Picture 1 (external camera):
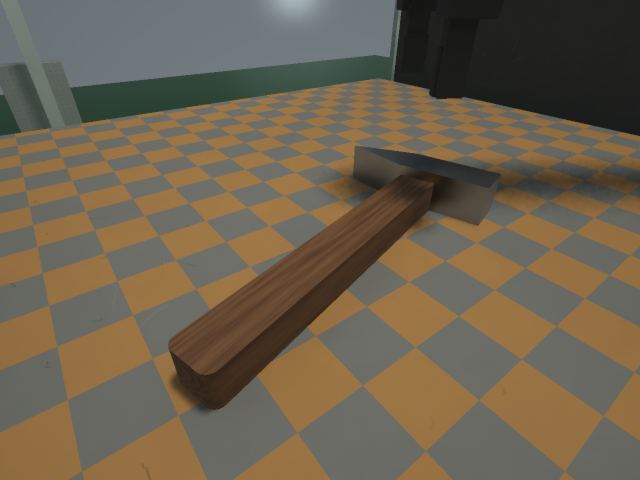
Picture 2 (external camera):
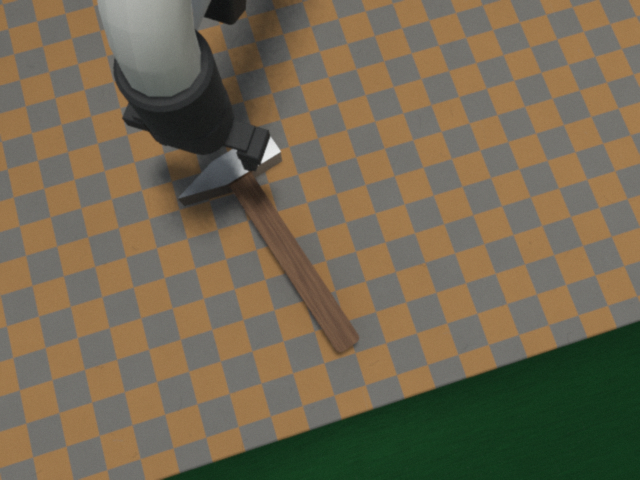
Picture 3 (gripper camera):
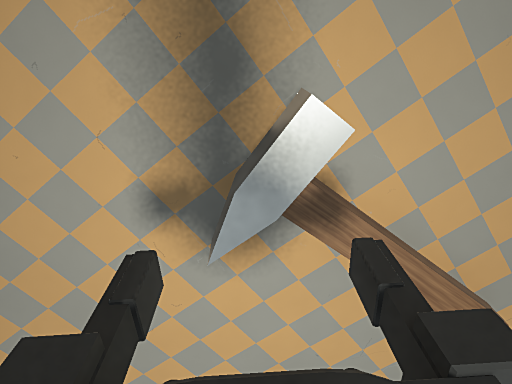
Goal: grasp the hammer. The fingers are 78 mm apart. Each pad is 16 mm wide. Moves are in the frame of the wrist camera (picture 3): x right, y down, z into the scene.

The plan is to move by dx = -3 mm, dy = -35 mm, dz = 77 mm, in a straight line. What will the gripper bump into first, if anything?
The hammer

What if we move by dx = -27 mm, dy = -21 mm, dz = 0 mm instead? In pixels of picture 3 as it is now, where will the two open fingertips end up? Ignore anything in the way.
(95, 216) and (285, 205)

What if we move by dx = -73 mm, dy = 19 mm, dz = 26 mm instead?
(28, 293) and (186, 283)

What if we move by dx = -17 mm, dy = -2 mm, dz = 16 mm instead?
(135, 255) and (303, 246)

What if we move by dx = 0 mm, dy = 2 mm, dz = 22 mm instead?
(174, 261) and (336, 251)
